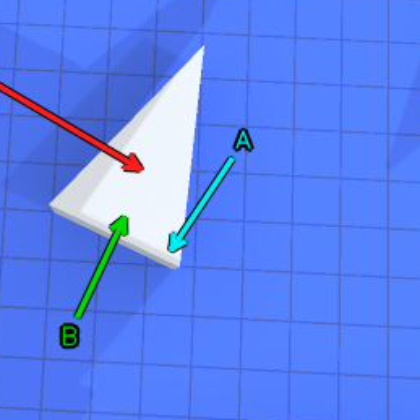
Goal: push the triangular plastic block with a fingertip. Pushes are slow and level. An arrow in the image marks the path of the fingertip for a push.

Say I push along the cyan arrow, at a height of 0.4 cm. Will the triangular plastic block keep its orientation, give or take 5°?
No.
